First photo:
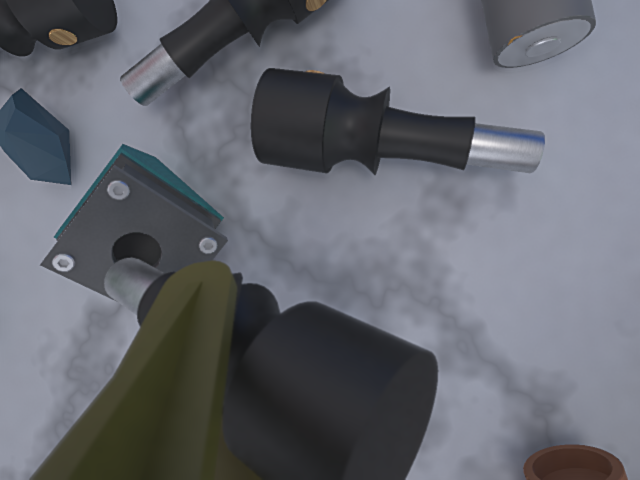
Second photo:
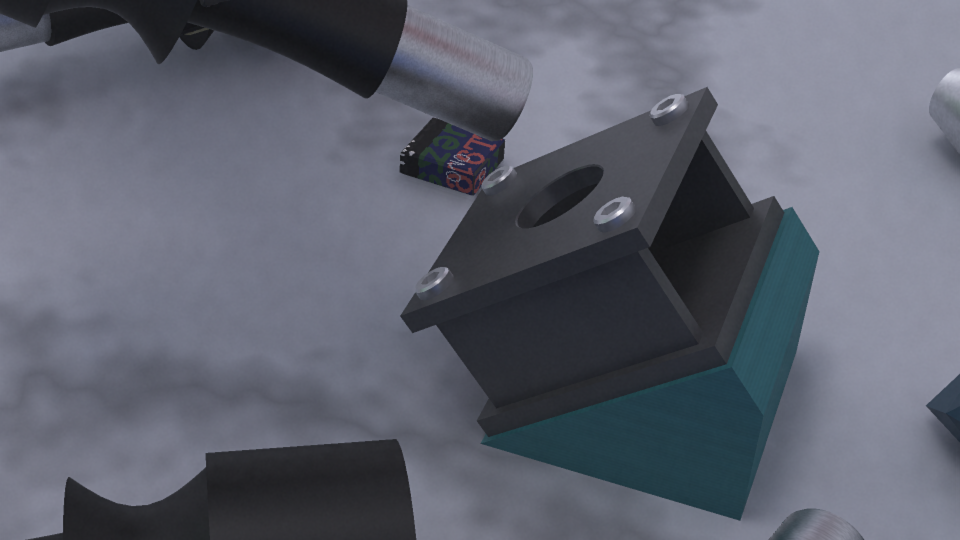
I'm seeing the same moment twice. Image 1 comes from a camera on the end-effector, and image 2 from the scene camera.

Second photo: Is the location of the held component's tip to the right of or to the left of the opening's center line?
Right
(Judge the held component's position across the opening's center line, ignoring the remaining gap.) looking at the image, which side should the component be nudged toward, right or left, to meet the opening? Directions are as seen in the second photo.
left
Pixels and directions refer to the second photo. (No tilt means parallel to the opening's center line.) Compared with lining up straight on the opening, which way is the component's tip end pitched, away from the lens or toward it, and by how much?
Away from the lens, 6°
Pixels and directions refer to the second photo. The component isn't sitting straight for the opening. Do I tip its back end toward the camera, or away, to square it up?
Away
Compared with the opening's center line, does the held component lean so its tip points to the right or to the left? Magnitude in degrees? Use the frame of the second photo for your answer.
Right, 31°
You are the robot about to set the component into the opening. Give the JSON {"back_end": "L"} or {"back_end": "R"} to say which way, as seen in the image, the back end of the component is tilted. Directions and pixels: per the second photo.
{"back_end": "L"}
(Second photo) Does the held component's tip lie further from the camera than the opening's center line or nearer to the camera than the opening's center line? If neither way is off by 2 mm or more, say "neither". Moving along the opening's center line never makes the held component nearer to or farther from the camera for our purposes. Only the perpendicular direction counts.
neither
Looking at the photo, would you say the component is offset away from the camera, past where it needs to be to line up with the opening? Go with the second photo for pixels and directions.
Yes
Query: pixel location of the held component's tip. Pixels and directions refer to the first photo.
(126, 278)
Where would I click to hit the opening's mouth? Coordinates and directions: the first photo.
(137, 253)
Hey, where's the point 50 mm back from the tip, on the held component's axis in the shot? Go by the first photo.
(221, 337)
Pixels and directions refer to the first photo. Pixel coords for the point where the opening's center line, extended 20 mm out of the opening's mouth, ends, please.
(133, 278)
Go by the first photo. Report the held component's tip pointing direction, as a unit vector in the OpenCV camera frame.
[-0.77, -0.25, 0.58]
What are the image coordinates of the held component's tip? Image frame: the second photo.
(511, 101)
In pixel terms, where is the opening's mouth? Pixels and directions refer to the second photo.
(559, 196)
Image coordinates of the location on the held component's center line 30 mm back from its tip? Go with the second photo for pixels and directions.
(346, 29)
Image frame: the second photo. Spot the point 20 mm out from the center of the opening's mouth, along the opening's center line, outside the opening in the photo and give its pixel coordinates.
(494, 99)
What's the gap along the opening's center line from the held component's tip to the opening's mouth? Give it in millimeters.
18 mm
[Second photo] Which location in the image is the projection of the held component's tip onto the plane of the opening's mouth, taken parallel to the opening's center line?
(568, 187)
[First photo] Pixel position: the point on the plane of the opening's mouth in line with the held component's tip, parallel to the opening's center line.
(130, 256)
